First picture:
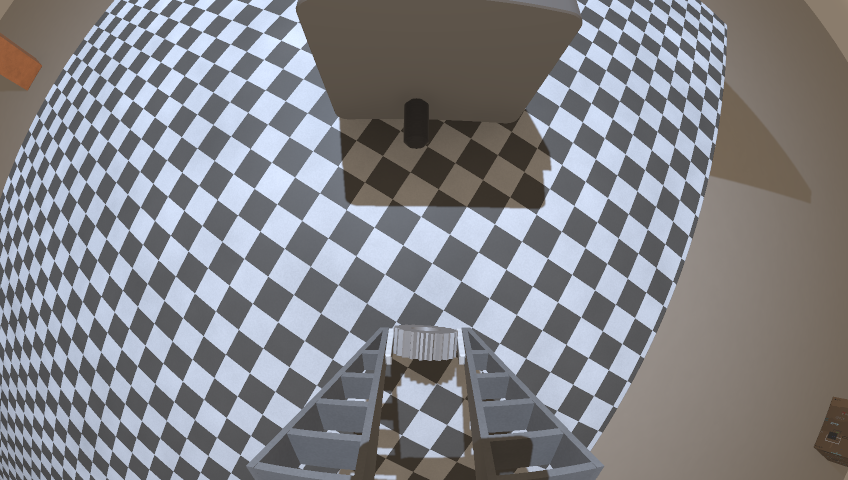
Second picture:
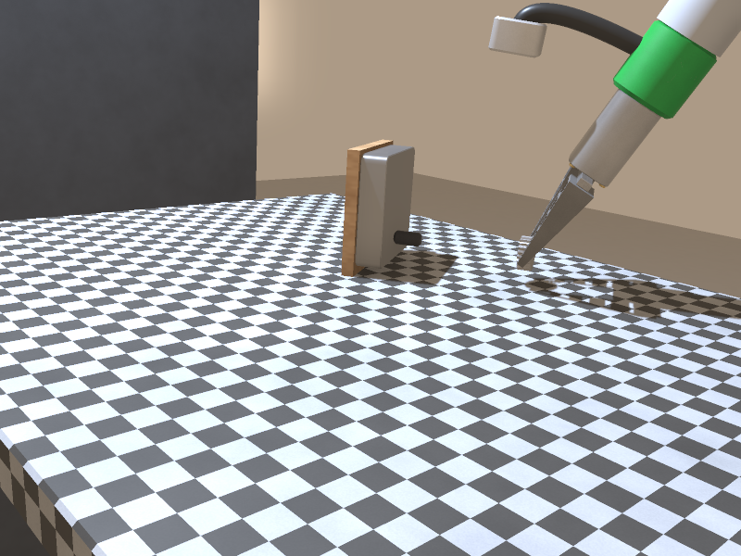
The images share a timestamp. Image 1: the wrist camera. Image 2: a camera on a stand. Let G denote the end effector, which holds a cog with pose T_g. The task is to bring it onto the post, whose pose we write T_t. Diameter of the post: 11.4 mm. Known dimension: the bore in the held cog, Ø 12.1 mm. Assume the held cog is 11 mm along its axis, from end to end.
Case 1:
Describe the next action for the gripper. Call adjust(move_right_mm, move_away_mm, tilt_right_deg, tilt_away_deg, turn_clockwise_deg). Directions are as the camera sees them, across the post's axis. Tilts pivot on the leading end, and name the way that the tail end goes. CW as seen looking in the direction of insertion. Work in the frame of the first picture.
adjust(-4.3, -1.5, 4, 0, 0)
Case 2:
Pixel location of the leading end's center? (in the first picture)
(426, 328)
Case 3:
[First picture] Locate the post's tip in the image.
(416, 145)
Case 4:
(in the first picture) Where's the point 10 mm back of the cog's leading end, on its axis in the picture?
(424, 352)
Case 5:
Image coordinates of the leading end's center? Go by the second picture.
(519, 252)
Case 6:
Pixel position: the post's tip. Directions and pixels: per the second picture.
(421, 240)
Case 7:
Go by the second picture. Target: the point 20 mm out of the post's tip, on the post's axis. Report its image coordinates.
(445, 243)
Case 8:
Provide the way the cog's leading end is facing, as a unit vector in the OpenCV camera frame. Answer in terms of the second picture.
[-0.94, -0.15, 0.32]
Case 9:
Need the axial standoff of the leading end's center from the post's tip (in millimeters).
78.6
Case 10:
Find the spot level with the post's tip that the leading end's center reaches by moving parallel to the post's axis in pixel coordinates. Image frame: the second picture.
(422, 240)
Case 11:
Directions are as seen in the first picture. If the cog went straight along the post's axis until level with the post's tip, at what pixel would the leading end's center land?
(426, 147)
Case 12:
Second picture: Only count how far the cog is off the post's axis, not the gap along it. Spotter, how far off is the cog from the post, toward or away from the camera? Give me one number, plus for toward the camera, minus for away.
-4.6 mm
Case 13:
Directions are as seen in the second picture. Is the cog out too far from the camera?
Yes
